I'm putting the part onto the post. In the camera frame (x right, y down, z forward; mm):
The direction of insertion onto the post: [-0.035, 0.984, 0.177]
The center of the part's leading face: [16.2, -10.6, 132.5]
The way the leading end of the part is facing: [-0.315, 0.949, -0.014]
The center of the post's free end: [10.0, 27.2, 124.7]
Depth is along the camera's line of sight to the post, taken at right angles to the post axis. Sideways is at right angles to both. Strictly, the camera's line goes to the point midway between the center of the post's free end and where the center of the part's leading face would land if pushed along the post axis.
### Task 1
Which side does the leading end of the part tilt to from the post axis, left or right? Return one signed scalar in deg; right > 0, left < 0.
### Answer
-15.1

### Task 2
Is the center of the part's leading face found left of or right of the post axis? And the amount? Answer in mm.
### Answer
Right, 3.4 mm

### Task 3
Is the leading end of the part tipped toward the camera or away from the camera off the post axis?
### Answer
Toward

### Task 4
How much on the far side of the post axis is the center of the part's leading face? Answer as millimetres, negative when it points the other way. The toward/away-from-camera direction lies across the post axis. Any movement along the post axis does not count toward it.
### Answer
14.8
